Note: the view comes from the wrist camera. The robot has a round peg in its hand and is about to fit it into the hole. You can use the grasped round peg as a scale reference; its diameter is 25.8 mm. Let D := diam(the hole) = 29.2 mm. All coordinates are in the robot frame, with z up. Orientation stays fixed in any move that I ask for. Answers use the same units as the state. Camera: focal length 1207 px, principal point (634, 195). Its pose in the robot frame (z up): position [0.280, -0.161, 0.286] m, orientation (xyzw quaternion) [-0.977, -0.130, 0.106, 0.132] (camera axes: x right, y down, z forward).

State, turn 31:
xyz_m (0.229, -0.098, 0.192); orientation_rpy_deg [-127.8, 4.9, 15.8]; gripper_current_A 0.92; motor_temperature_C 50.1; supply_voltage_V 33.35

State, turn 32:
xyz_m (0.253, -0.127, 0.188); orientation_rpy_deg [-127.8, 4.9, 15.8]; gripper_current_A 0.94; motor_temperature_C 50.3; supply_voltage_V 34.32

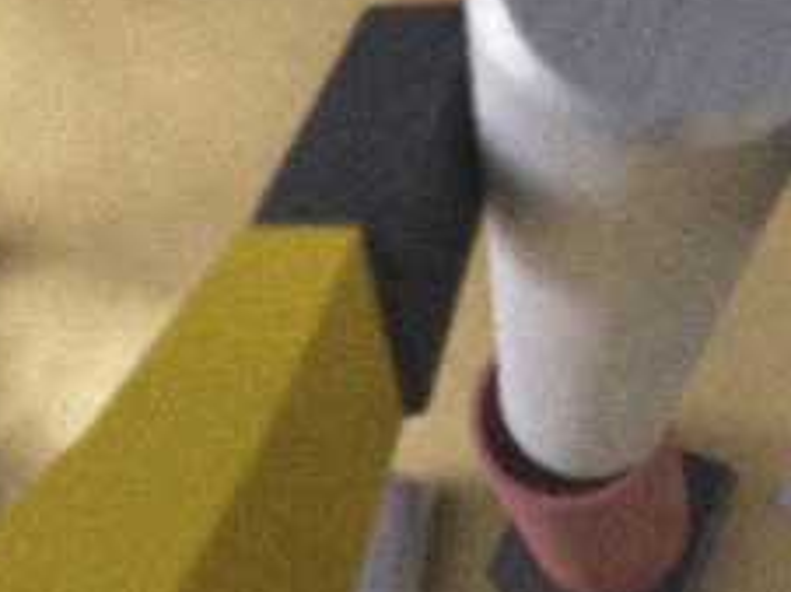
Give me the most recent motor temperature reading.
50.3 C
